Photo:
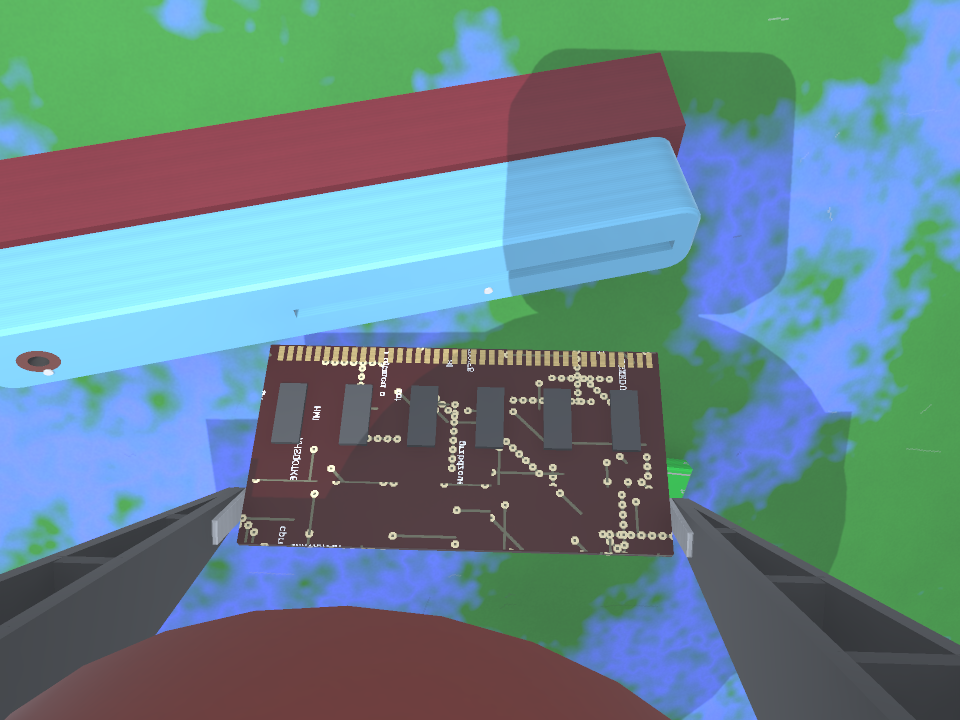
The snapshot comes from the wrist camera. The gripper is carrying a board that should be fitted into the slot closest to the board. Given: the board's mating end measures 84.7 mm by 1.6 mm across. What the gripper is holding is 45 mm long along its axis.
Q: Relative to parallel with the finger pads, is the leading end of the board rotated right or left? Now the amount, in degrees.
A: 0 degrees
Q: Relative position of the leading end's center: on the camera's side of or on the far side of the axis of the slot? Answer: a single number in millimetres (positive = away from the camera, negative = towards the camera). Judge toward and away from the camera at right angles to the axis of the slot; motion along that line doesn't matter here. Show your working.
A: Leading end at [463, 349], slot at [488, 278]
Gap along the axis ≈ 14.1 mm
Pushed straight in, it lands at [450, 297]
Its miss has a component of 8.8 px away from the camera
Scale that way ≈ 2.45 px/mm
Offset = 8.8 / 2.45 = 3.6 mm
=> 3.6
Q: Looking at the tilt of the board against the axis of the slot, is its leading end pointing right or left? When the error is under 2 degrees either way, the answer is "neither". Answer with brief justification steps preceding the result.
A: Leading end at [463, 349]
30 mm back along its center line: [457, 478]
If it were straight, that would be at [492, 475]
The difference has a component of 35.0 px left
At about 4.94 px/mm, that's 35.0 / 4.94 = 7.1 mm
Its back end leans asin(7.1 / 30) = 14° that way, so its leading end points right
=> Right
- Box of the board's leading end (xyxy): [279, 344, 648, 355]
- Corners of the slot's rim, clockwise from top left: [294, 309], [673, 240], [670, 249], [298, 318]
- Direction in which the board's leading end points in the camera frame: [0.03, -0.88, 0.48]
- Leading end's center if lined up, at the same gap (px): [501, 331]
